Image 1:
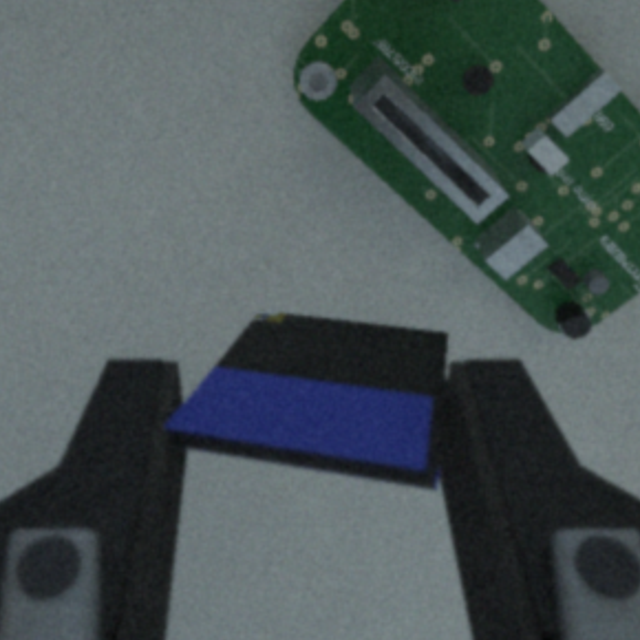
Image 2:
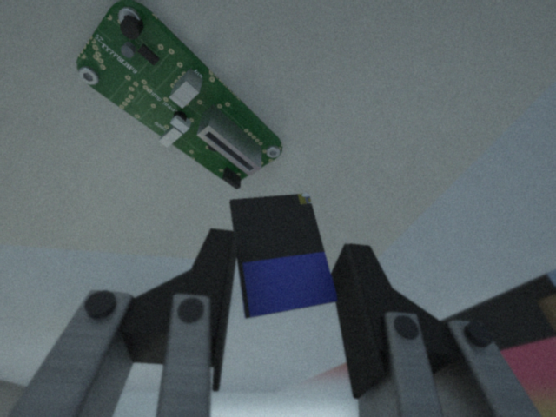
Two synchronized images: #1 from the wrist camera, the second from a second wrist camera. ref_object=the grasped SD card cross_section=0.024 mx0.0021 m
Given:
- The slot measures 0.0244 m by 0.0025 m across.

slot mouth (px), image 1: (433, 152)
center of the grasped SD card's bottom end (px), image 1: (351, 327)
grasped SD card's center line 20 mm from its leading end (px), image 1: (321, 396)
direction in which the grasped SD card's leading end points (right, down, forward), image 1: [0.24, -0.28, 0.93]
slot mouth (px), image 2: (231, 153)
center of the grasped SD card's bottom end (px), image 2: (270, 197)
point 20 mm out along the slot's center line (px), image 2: (226, 191)
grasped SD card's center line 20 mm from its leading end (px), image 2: (283, 263)
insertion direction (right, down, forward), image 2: [-0.01, -0.78, 0.62]
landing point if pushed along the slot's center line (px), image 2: (269, 131)
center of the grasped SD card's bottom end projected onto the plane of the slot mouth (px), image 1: (342, 224)

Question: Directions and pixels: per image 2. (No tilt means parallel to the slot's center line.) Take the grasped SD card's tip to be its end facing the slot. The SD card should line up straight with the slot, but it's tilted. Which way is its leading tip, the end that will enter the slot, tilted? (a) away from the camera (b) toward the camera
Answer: b

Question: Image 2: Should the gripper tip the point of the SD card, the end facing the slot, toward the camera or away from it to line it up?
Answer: Away from it

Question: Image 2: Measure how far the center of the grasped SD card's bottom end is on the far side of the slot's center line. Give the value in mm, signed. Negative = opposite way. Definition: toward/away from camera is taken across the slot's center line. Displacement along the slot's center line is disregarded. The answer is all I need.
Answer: -12

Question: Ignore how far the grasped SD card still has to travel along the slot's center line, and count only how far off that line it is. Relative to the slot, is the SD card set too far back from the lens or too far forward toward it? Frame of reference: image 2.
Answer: Too far forward toward the lens, 12 mm.

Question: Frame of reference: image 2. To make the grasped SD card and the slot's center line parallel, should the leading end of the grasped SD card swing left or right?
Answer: right

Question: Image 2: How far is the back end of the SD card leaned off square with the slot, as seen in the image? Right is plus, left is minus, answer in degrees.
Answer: 11.2°

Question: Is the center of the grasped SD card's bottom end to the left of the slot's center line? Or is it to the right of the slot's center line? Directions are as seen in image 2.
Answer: right

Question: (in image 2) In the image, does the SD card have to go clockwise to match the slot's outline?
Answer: Yes.

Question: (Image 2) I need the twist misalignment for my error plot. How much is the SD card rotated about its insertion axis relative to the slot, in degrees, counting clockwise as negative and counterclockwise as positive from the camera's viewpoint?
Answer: 41.7°
